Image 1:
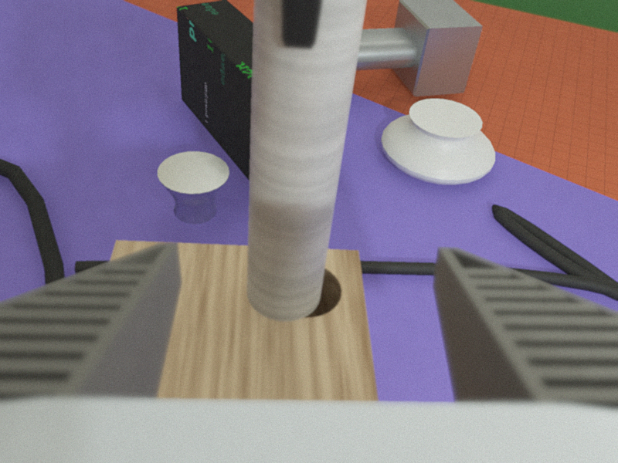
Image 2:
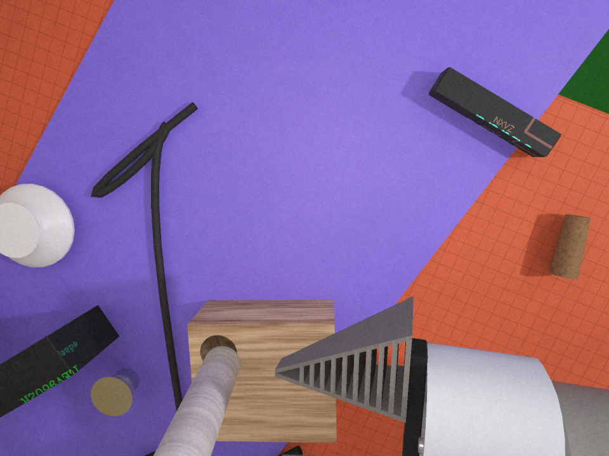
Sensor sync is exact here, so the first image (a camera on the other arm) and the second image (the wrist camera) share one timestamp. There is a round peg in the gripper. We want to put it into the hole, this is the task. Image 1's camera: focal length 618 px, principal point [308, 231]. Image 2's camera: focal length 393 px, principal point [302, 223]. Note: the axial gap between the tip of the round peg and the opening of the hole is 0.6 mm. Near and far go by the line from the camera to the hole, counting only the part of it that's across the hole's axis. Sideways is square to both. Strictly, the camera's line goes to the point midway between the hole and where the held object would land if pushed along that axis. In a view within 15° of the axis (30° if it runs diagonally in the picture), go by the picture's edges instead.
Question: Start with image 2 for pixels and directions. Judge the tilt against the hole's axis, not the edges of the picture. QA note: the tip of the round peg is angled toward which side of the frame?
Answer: Left
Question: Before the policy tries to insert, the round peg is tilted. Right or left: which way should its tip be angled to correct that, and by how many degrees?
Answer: Right, 2 degrees
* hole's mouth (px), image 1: [304, 288]
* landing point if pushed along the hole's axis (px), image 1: [283, 293]
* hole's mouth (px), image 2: [218, 352]
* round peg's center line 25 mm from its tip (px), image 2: [211, 388]
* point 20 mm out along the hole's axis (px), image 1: [310, 235]
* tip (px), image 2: [222, 363]
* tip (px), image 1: [283, 291]
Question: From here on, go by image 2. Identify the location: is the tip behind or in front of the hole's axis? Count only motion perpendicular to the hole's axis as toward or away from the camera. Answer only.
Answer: behind
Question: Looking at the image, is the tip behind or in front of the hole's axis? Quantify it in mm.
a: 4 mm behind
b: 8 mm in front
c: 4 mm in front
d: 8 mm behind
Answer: a
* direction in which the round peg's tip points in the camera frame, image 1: [-0.09, 0.71, 0.70]
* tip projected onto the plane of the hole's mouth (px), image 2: [222, 362]
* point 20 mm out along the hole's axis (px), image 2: [207, 371]
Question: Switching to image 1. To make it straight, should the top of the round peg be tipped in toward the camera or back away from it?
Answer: It should be tipped 3 degrees back away from the camera.
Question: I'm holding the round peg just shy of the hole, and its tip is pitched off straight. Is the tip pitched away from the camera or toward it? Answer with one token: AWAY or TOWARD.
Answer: AWAY
